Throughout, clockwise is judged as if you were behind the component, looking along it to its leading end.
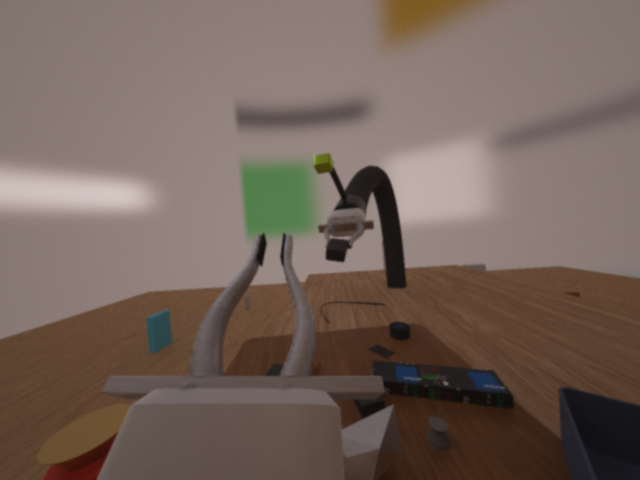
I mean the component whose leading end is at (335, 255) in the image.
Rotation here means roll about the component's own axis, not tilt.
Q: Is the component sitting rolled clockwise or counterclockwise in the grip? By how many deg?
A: Counterclockwise, 10.8°
